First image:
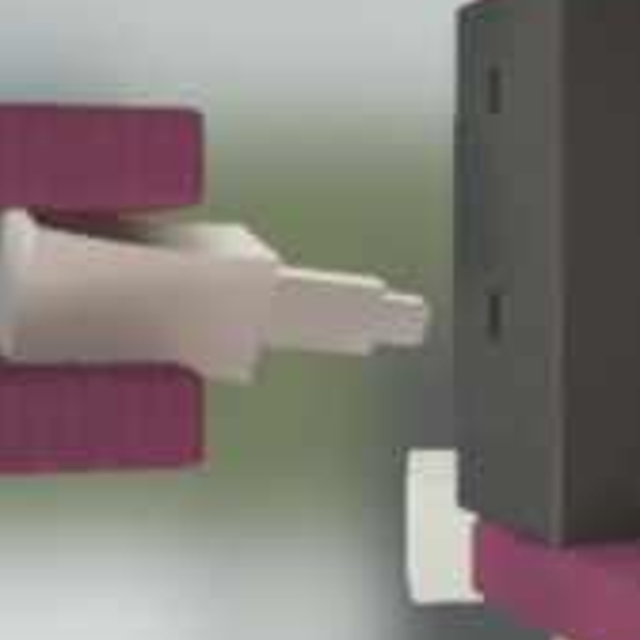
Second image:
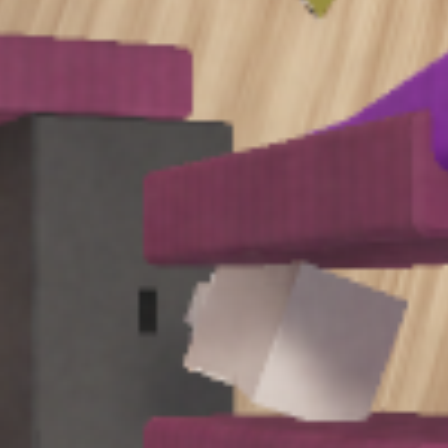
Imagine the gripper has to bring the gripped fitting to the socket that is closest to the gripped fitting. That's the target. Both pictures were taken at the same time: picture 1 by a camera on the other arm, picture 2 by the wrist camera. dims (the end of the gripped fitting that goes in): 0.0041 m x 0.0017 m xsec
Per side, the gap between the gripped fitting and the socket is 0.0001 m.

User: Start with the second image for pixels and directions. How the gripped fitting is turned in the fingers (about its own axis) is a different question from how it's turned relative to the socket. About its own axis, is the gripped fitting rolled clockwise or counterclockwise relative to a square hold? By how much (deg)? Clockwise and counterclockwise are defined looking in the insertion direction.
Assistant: Can't tell exactly from this view: somewhere between 36 degrees clockwise and 8 degrees clockwise. A closer look or another angle would help.
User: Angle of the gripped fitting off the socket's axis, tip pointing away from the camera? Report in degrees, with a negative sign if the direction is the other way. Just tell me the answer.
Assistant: 10
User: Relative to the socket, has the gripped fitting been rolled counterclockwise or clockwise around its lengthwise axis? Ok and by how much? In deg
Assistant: Can't tell exactly from this view: somewhere between 26 degrees clockwise and 1 degree counterclockwise. A closer look or another angle would help.
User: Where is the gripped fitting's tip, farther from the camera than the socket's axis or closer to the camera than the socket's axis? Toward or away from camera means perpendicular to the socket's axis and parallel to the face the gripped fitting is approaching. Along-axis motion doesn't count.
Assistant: farther
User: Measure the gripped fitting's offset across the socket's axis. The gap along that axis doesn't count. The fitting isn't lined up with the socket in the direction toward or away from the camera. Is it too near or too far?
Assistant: Too far
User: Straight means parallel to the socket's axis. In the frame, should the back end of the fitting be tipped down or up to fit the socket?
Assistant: up
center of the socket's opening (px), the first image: (494, 315)
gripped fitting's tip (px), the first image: (423, 321)
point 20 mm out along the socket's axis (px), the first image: (277, 319)
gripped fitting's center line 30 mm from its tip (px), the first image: (104, 287)
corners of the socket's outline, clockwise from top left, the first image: (490, 291), (499, 291), (499, 339), (490, 338)
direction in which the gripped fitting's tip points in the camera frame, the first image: [0.79, 0.11, 0.60]
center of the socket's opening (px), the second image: (148, 311)
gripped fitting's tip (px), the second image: (197, 304)
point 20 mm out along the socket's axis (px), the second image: (240, 307)
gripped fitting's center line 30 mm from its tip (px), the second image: (297, 339)
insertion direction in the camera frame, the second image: [-0.41, -0.01, 0.91]
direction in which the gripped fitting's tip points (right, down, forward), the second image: [-0.25, -0.12, 0.96]
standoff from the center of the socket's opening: 6 mm
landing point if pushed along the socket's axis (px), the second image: (172, 305)
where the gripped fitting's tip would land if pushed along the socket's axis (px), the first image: (482, 320)
